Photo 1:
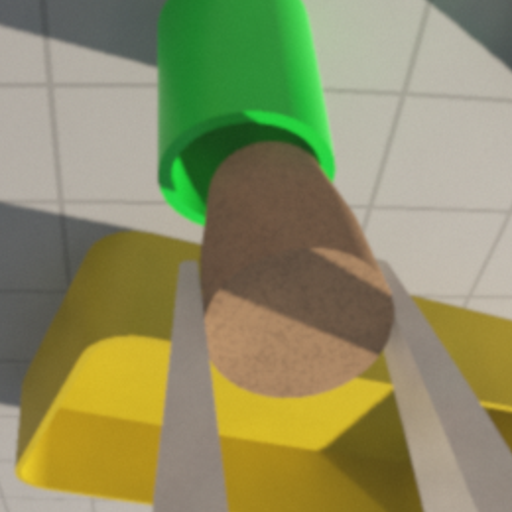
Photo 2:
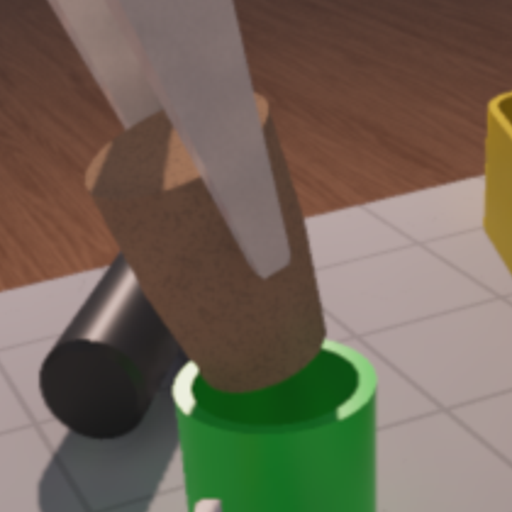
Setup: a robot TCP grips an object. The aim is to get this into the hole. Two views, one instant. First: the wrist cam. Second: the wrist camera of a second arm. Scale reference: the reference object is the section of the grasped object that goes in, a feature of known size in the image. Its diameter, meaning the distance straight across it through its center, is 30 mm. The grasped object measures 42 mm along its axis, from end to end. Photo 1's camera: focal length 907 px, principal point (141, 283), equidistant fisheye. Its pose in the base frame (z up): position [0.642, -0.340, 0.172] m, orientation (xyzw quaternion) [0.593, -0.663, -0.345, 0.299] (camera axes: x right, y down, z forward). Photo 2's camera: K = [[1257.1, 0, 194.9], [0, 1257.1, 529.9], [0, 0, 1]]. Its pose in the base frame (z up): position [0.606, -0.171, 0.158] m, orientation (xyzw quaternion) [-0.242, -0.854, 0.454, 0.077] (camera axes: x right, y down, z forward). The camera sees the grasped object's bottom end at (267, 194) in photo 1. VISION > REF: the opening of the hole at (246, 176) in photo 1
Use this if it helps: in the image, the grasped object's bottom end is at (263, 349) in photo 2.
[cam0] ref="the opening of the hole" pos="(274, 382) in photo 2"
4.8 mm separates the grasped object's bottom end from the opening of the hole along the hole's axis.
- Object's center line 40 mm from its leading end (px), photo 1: (298, 320)
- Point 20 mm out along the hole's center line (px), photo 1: (253, 254)
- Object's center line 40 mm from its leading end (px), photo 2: (179, 153)
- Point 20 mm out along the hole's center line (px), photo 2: (268, 279)
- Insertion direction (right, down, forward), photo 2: [0.09, 0.81, 0.58]
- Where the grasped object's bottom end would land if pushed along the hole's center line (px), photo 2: (264, 373)
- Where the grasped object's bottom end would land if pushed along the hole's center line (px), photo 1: (266, 176)

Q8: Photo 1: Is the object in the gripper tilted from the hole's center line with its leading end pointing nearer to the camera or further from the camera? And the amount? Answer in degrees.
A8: Further, 17°

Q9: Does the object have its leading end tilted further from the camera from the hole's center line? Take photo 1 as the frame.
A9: Yes

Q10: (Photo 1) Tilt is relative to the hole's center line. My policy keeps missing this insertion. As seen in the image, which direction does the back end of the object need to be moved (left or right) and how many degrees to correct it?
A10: Left, 4 degrees

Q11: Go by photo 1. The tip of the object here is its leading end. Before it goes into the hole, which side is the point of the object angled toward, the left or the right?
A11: It's angled toward the left.

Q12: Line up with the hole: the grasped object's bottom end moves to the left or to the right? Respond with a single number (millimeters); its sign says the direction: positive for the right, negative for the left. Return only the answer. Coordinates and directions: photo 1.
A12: -4

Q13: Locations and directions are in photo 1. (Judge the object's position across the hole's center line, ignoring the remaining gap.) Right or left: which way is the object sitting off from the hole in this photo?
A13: right
